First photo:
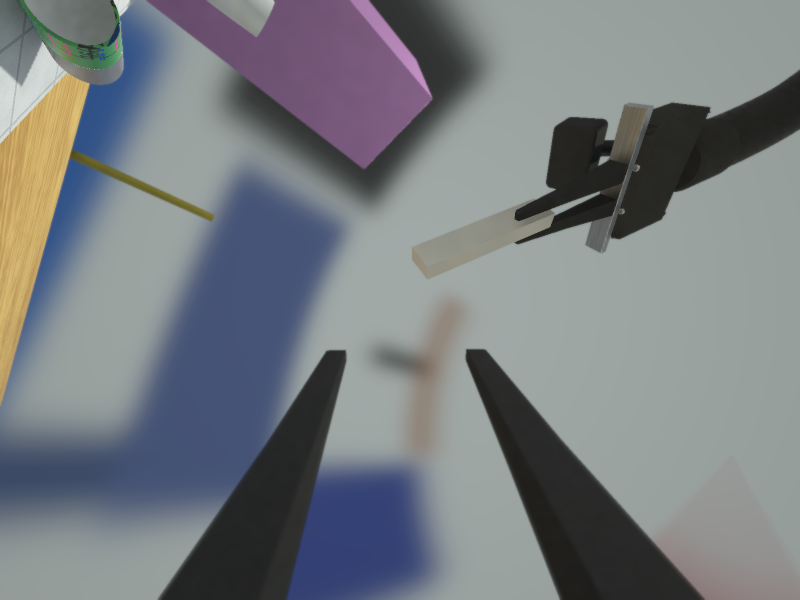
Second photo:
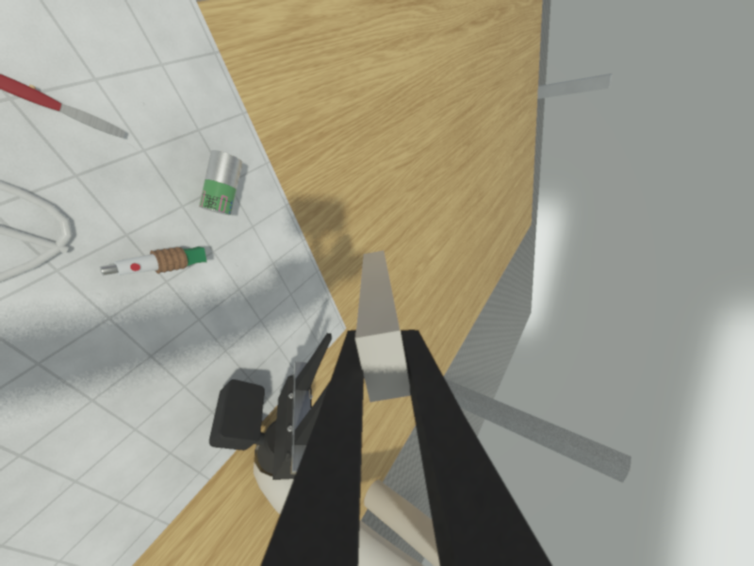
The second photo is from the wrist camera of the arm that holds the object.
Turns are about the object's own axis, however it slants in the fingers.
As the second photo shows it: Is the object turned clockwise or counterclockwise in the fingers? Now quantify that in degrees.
10.3 degrees counterclockwise
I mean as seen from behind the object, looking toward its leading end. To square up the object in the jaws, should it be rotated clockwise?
Yes
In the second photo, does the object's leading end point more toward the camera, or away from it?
Away
